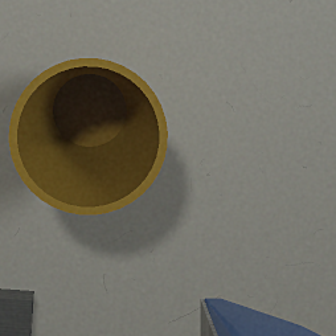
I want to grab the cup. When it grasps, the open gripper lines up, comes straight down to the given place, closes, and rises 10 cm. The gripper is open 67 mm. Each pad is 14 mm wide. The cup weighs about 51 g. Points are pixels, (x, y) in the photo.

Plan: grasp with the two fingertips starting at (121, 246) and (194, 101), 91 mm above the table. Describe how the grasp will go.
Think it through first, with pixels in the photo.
Way in: clear.
Between the pads: nothing. They close 5 mm short of it.
Answer: The fingers miss it, and close on air.
